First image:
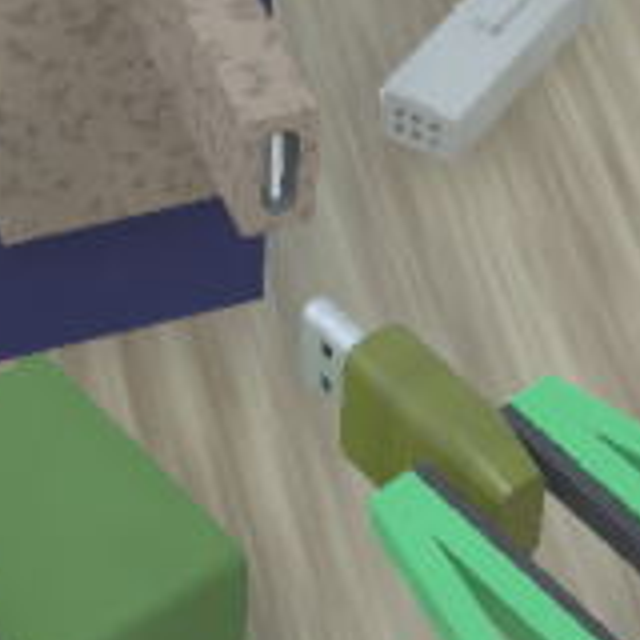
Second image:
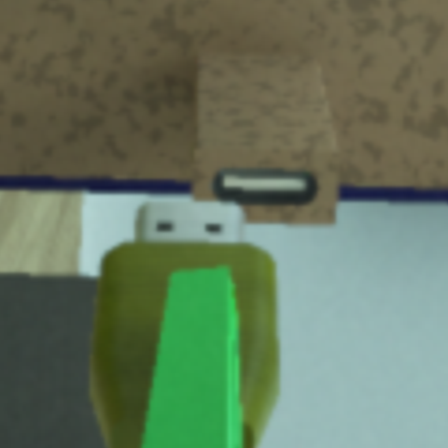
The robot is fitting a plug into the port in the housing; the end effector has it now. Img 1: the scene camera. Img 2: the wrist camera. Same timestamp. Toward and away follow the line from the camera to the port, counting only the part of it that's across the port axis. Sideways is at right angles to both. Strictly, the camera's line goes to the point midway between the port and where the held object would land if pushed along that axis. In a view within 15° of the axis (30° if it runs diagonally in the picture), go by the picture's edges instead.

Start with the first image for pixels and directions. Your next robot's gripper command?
Tilt the plug's tail end 16.7° left and 6.7° towards the camera, pivoting on its tip. Shift the plug 3.6 mm right and 5.2 mm towards the camera. Then slide it straight in.
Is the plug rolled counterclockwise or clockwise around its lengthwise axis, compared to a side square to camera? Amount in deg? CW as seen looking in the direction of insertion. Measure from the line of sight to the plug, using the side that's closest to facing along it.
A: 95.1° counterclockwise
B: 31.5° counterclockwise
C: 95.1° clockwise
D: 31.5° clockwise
D
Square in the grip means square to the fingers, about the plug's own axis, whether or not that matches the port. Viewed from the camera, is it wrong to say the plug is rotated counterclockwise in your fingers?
Yes
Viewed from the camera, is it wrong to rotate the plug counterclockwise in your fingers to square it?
No
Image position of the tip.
(312, 334)
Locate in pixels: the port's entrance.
(280, 172)
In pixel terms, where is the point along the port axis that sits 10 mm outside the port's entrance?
(325, 258)
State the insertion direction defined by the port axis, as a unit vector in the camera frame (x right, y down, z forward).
[-0.32, -0.70, 0.63]
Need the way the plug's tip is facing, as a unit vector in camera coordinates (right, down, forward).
[-0.60, -0.60, 0.53]
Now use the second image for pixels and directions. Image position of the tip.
(189, 213)
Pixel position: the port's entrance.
(265, 186)
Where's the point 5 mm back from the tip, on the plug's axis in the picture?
(188, 256)
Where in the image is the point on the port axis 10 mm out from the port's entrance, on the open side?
(268, 228)
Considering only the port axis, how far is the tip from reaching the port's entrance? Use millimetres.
11.6 mm
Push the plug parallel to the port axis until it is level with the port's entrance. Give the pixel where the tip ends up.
(191, 166)
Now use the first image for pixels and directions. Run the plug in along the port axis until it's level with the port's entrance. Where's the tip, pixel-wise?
(260, 234)
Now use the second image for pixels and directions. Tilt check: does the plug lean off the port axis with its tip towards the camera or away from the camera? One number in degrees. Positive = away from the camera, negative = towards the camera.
-18.0
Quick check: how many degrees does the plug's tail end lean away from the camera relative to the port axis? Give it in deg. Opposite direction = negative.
18.0
